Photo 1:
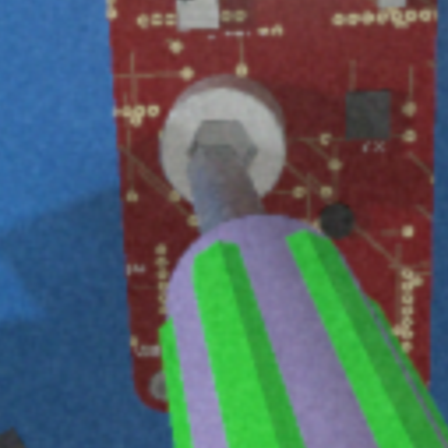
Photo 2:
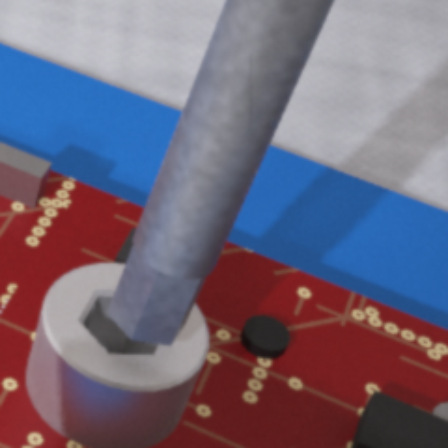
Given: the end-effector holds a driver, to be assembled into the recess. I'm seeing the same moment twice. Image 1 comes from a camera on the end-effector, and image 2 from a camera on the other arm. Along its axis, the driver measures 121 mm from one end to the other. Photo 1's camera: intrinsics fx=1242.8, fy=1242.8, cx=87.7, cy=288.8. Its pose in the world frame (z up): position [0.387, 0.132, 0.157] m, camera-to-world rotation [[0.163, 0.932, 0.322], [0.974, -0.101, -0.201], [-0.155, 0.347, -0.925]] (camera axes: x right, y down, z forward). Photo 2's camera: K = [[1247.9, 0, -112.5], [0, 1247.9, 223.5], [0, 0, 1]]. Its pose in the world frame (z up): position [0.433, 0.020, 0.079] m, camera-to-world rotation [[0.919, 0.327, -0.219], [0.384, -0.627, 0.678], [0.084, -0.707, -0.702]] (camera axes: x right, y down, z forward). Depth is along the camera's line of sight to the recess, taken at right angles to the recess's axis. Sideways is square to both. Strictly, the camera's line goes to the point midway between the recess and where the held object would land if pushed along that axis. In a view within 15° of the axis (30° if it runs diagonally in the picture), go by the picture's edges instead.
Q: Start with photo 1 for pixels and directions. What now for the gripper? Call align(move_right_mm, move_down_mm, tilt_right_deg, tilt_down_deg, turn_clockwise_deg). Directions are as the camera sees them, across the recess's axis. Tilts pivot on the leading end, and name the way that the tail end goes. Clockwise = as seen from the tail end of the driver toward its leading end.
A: align(0.9, -2.0, -9, -1, -4)
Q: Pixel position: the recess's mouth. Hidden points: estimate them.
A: (221, 151)
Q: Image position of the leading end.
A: (214, 168)
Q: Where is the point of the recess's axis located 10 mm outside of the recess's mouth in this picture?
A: (217, 169)
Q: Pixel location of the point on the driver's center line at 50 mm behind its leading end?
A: (257, 296)
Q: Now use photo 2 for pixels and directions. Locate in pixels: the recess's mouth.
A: (126, 321)
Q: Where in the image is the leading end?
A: (144, 322)
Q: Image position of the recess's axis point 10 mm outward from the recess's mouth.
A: (147, 259)
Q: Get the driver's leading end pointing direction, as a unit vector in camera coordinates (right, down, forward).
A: [-0.18, 0.78, 0.60]
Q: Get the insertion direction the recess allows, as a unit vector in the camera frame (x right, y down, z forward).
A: [-0.08, 0.71, 0.70]
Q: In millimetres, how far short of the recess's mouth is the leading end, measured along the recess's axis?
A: 2 mm
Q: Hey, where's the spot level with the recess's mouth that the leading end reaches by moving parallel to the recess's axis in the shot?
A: (140, 335)
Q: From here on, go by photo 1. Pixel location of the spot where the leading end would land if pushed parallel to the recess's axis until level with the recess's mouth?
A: (215, 164)
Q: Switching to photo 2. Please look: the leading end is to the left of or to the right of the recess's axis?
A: right
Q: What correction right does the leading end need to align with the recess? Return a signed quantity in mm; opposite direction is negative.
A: -2
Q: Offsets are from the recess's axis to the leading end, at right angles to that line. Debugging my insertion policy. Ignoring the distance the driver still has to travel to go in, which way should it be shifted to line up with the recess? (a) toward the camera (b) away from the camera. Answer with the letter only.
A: b
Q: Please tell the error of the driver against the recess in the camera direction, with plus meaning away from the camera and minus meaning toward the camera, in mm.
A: -1 mm
